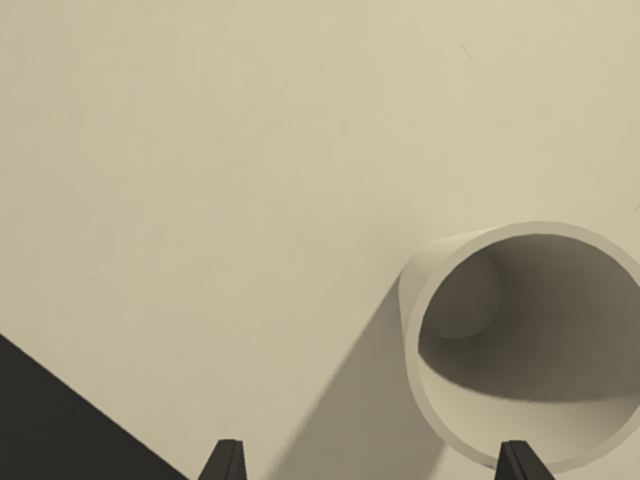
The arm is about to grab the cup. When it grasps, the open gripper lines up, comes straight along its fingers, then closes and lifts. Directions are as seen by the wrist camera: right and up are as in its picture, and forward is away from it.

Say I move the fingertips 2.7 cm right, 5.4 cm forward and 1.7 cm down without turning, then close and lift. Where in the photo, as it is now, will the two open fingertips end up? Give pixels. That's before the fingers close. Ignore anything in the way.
(335, 437) and (512, 438)

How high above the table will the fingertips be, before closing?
4.2 cm

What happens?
The fingers miss it, and close on air.

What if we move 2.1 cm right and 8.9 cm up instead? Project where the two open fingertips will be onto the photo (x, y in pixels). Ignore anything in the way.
(318, 145) and (570, 141)

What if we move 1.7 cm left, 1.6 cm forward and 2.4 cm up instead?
(201, 362) and (423, 362)
